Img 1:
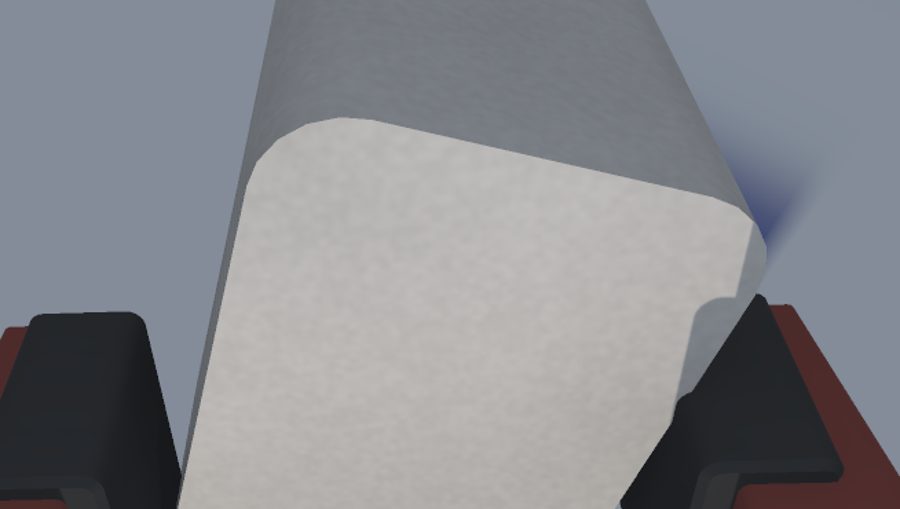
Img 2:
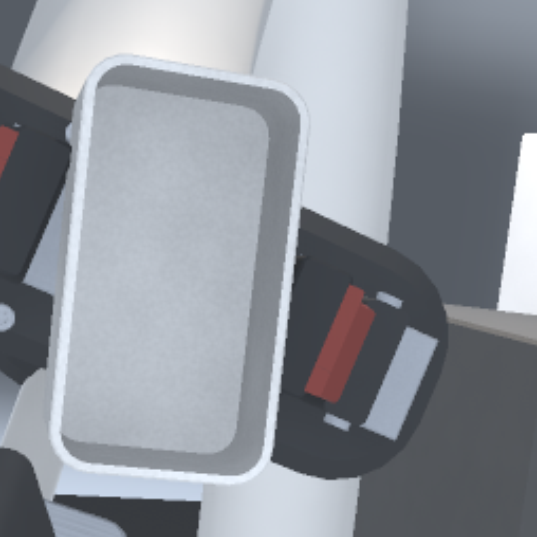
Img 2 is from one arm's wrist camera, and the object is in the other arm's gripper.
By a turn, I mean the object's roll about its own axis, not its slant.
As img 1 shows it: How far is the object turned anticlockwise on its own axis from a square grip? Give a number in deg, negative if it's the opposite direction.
-17

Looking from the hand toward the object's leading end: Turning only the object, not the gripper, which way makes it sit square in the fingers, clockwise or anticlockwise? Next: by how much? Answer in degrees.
17° anticlockwise
